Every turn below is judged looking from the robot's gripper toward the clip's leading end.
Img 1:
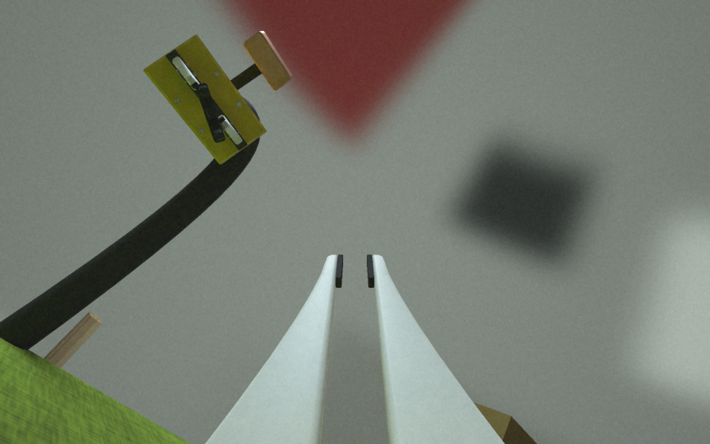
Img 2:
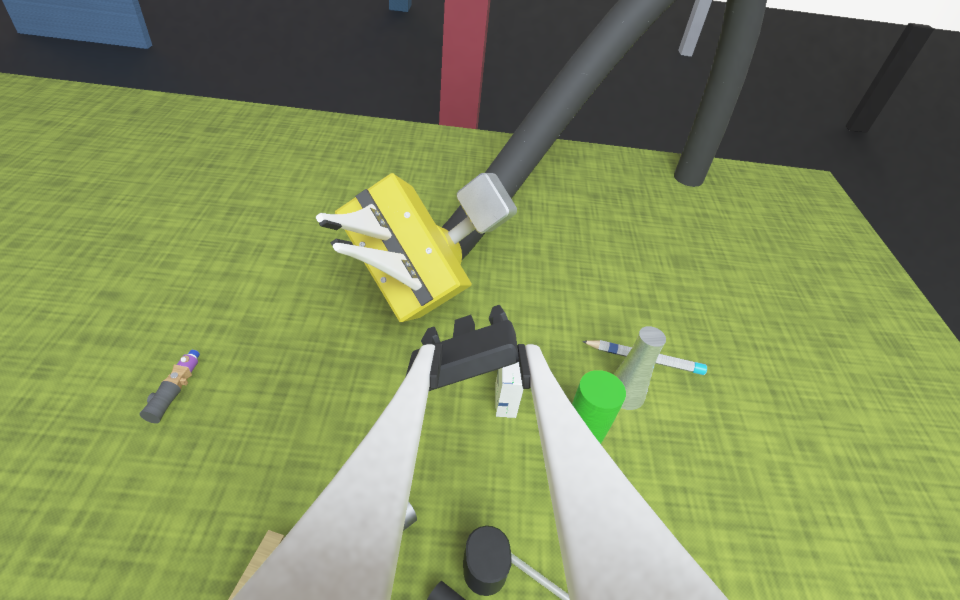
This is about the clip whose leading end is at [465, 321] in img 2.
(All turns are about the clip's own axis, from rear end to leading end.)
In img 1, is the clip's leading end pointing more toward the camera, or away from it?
Toward
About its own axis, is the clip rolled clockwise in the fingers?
No
